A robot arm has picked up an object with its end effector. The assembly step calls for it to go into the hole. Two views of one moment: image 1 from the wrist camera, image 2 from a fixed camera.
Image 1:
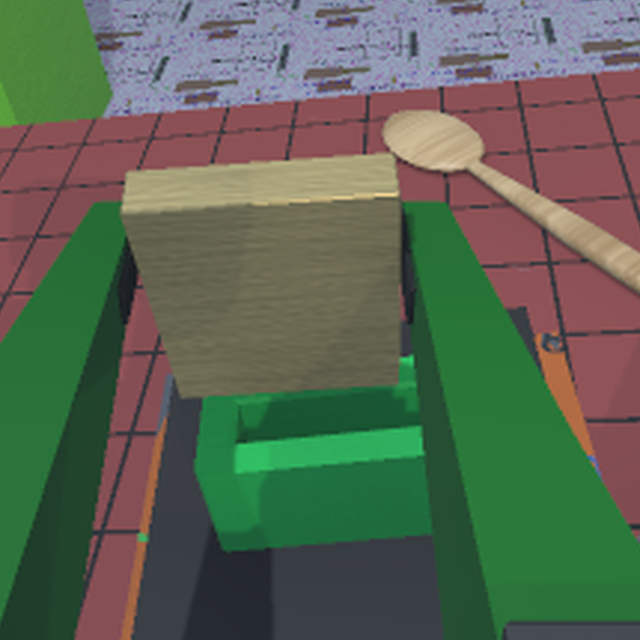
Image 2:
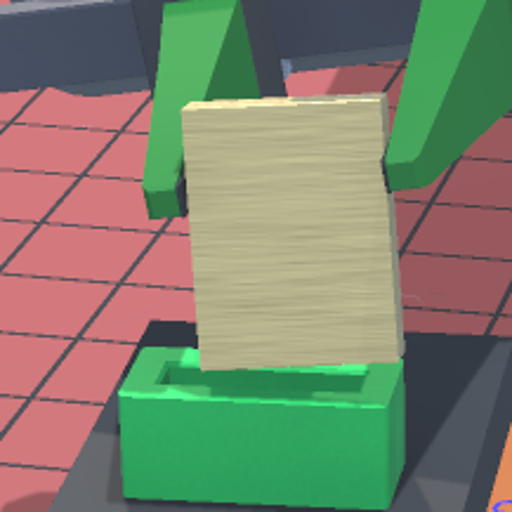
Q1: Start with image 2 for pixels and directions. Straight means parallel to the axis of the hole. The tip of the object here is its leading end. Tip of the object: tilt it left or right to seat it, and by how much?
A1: Left by 3°
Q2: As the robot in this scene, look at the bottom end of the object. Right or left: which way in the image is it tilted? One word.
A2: right
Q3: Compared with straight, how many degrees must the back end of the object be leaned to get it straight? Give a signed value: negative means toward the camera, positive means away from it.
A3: -13°
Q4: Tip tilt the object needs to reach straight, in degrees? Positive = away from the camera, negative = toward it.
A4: +13°
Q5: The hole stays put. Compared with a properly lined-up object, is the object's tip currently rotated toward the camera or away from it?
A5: The tip is rotated 13° toward the camera.
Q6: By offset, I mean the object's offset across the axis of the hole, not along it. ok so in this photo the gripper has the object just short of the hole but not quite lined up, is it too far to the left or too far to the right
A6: too far to the right
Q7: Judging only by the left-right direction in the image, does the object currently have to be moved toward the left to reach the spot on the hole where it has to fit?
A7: Yes
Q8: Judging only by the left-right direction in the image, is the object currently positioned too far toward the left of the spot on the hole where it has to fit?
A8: No
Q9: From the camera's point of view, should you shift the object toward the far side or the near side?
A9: The far side
